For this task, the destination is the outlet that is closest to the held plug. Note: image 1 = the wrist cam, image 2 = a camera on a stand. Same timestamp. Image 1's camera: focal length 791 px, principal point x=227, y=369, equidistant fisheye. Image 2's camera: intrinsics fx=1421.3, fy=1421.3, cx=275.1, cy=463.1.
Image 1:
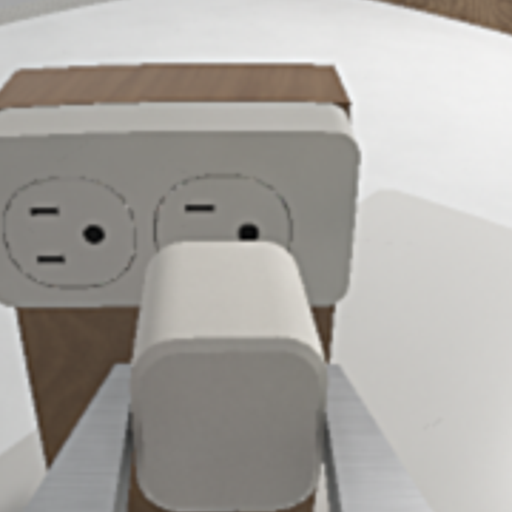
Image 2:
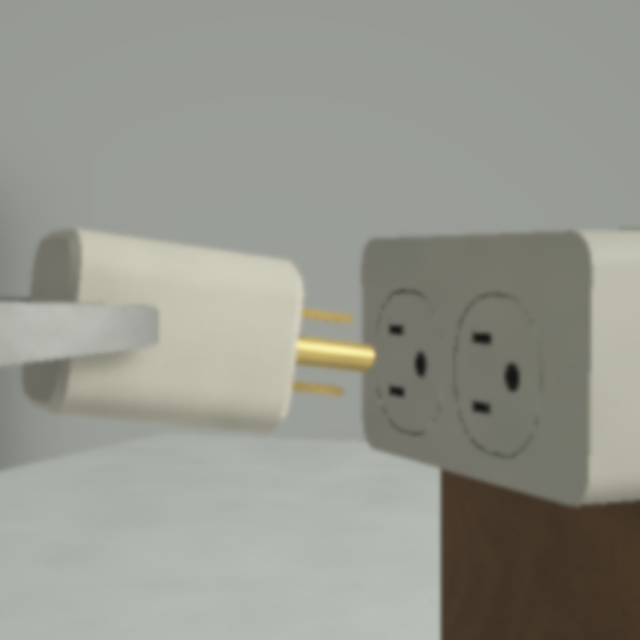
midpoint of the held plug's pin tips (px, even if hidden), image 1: x=219, y=279
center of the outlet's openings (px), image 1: x=222, y=233
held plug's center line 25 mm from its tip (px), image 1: x=223, y=336
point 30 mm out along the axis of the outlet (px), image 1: x=221, y=305
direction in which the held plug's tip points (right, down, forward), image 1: [-0.03, -0.49, 0.87]
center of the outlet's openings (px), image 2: x=495, y=375
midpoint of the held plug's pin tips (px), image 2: x=354, y=356
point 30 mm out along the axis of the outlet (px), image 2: x=342, y=383
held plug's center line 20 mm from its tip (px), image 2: x=247, y=343
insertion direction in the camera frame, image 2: [0.93, -0.07, 0.35]
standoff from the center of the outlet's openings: 28 mm
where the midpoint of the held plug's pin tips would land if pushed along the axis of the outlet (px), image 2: x=494, y=350
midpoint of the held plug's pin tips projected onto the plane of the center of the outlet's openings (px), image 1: x=220, y=215
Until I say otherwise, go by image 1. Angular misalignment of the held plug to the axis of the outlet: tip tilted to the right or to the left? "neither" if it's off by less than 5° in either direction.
neither
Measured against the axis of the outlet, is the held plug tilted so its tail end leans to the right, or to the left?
right
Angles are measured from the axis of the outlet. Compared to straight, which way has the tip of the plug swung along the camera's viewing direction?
Away from the camera
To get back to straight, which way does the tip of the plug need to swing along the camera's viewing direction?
Toward the camera
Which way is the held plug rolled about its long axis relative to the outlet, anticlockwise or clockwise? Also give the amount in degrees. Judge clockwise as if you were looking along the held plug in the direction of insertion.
0°
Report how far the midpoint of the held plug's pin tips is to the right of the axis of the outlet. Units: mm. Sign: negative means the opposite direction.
0
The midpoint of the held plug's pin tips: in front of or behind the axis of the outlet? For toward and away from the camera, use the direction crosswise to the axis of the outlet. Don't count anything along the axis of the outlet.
in front
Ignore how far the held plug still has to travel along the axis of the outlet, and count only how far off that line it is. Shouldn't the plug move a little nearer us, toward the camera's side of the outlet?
No
